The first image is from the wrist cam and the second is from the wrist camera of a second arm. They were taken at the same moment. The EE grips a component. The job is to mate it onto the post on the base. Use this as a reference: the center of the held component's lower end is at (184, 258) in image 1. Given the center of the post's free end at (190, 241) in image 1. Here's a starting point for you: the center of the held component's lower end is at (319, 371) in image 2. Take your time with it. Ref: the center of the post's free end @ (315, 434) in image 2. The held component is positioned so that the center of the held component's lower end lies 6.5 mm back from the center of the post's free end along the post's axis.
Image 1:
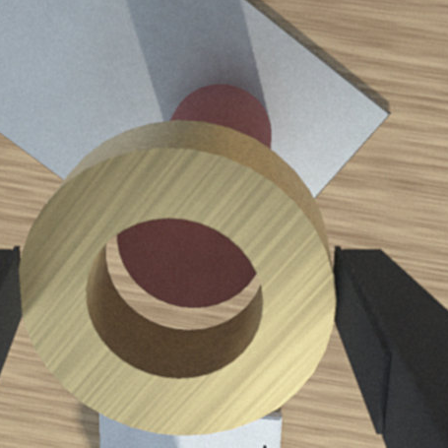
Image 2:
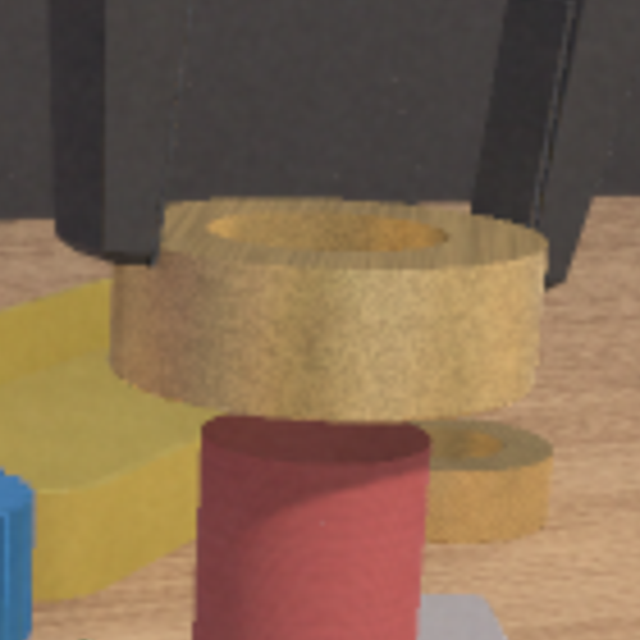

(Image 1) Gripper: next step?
It's lined up and straight, so slide it straight on.
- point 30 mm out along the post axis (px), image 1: (163, 336)
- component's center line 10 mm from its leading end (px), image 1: (176, 288)
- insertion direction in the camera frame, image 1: [0.12, -0.35, 0.93]
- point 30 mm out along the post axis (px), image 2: (333, 130)
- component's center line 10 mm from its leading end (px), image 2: (325, 271)
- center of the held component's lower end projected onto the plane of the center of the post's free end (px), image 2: (315, 434)
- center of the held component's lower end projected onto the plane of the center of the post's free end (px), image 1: (189, 241)
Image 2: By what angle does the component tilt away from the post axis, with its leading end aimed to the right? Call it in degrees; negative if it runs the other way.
0
